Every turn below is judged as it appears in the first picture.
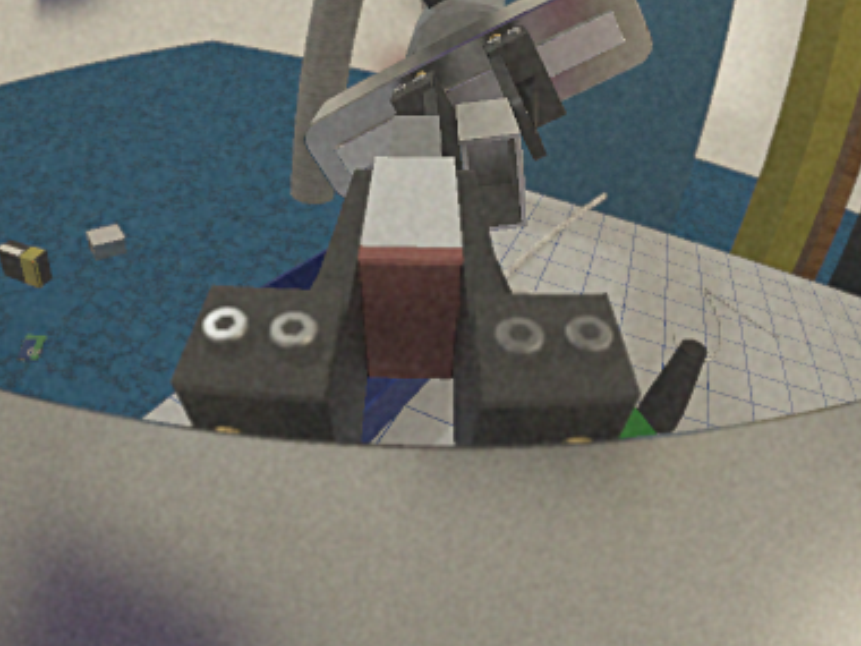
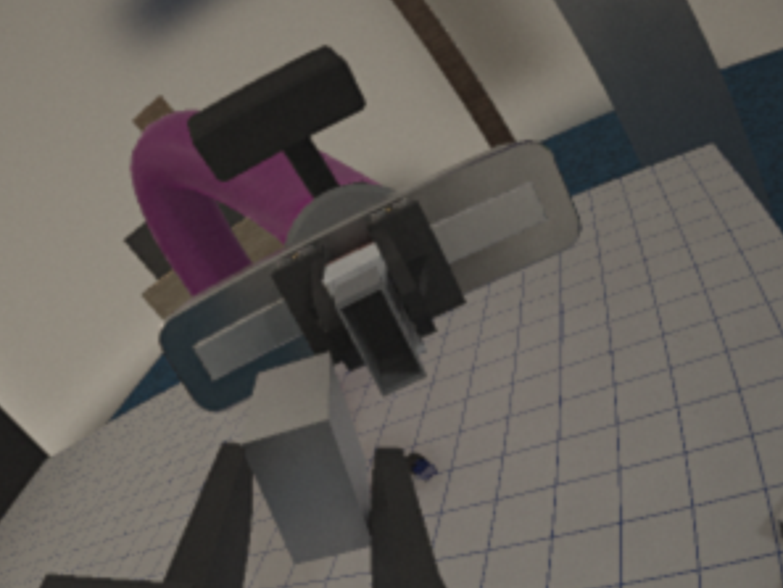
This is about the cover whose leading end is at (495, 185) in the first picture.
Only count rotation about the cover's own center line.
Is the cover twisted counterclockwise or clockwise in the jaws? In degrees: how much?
Clockwise, 20 degrees
